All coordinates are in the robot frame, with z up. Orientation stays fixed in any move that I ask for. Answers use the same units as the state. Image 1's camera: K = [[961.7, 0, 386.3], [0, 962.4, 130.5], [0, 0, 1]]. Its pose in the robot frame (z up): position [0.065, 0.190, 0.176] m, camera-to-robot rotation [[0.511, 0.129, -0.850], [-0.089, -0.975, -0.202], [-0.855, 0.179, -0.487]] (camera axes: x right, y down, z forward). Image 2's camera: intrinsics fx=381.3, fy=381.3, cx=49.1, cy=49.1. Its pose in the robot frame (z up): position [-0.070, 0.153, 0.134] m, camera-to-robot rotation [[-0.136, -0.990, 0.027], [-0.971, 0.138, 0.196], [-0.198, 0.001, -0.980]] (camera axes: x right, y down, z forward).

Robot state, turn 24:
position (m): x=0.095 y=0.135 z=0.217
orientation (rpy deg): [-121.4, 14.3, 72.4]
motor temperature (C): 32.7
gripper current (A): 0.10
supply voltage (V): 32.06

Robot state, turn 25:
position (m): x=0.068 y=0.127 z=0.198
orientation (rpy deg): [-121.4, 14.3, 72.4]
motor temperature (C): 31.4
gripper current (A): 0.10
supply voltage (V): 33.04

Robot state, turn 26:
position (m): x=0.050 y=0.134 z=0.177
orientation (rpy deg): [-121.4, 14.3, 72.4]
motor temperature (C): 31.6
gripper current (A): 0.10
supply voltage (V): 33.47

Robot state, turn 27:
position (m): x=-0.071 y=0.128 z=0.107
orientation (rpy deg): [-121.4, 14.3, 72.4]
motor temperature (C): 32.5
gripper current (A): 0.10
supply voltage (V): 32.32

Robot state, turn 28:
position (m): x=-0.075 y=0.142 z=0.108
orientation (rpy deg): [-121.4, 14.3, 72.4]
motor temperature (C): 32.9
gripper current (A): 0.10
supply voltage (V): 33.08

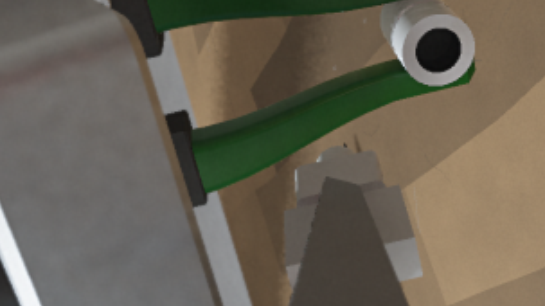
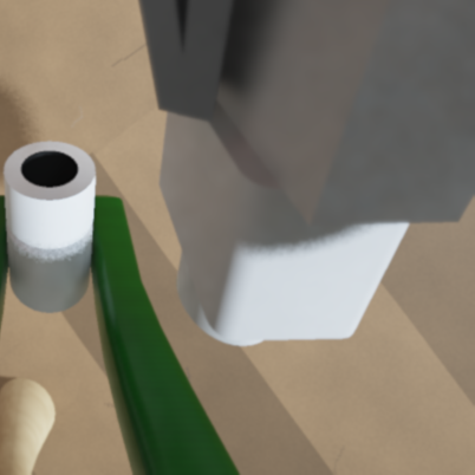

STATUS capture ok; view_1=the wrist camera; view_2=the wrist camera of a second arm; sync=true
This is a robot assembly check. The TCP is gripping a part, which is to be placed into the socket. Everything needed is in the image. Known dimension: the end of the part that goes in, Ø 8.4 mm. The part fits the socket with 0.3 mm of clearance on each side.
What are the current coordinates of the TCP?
x=-0.075 y=0.142 z=0.108

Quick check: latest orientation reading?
[-121.4, 14.3, 72.4]

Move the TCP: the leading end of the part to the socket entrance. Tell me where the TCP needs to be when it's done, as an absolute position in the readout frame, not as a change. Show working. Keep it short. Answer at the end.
Now at x=-0.075 y=0.142 z=0.108
Move by x=0.008 y=0.020 z=-0.020
x: -0.075 + 0.008 = -0.067
y: 0.142 + 0.020 = 0.162
z: 0.108 - 0.020 = 0.088
So: x=-0.067 y=0.162 z=0.088
